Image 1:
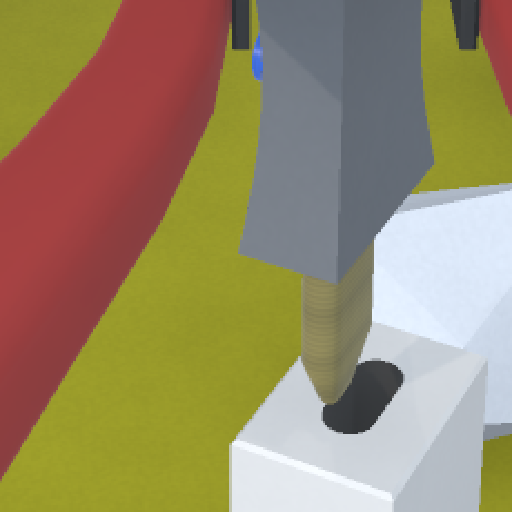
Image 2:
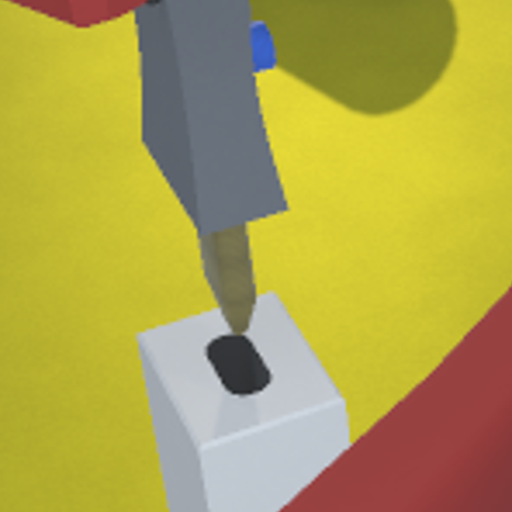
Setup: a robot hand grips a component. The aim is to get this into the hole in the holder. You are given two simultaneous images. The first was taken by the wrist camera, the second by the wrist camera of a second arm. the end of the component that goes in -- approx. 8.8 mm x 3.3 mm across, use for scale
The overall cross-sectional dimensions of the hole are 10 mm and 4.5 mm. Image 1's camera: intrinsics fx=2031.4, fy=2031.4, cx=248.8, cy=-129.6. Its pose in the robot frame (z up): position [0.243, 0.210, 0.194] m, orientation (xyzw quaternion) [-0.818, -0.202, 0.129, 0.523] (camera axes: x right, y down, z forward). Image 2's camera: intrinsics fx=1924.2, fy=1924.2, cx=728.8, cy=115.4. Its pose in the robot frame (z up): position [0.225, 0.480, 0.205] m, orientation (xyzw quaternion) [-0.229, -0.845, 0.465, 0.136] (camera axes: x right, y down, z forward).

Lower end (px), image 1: [335, 389]
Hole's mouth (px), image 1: [363, 396]
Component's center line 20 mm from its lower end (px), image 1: [340, 180]
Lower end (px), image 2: [236, 323]
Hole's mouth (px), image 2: [238, 364]
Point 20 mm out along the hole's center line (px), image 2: [212, 193]
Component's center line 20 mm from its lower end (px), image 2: [209, 152]
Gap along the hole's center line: 2 mm
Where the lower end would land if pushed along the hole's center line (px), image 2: [239, 343]
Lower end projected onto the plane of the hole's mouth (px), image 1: [335, 413]
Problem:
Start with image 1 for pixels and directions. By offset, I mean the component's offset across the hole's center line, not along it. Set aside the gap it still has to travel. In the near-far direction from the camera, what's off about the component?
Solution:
It's too near the camera.
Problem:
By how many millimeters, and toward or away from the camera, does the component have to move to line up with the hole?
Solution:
2 mm away from the camera.
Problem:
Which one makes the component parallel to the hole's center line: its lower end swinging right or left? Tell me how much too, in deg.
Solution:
0 degrees
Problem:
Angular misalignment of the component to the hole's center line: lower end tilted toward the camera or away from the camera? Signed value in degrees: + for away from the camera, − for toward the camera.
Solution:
0
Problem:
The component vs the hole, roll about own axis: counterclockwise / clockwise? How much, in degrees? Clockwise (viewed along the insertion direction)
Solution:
0 degrees
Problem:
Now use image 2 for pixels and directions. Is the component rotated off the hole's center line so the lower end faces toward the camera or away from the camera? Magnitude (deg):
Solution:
0 degrees
